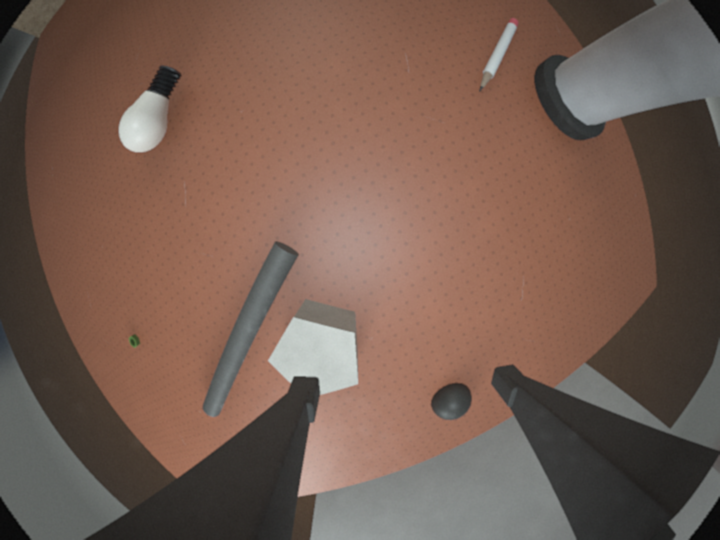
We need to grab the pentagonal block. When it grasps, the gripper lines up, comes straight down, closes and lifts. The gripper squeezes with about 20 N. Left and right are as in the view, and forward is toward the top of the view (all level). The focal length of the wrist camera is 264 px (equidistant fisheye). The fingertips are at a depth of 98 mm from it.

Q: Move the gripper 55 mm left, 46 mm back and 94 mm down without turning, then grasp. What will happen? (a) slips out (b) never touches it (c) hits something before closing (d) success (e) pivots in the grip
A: d

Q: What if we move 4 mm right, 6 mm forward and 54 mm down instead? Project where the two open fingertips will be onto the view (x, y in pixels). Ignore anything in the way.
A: [338, 322] and [460, 318]

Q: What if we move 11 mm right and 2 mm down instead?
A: [348, 383] and [511, 370]
